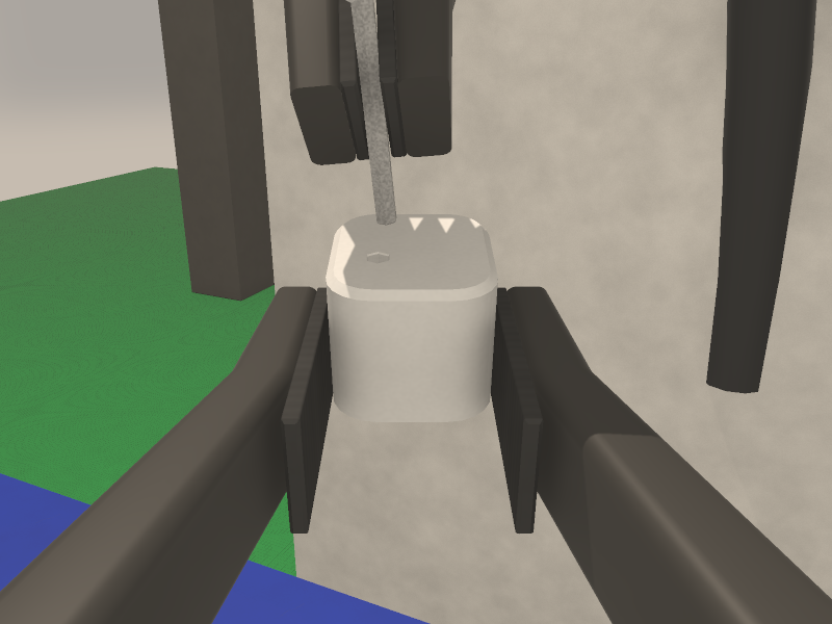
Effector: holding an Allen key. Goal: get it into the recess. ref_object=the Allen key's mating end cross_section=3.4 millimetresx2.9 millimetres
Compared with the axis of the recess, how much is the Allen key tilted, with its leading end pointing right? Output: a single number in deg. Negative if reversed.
5
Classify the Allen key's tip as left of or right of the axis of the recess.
Right
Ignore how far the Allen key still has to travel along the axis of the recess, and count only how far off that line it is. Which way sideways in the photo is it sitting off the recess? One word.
right
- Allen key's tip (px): x=386, y=221
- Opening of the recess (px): x=377, y=257
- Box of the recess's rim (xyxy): [367, 252, 388, 262]
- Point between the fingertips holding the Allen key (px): x=375, y=123
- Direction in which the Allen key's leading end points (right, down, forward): [0.09, 0.86, 0.50]
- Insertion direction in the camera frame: [0.00, 0.86, 0.50]
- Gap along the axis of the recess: 6.1 mm
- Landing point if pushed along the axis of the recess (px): x=387, y=257
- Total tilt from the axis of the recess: 5°
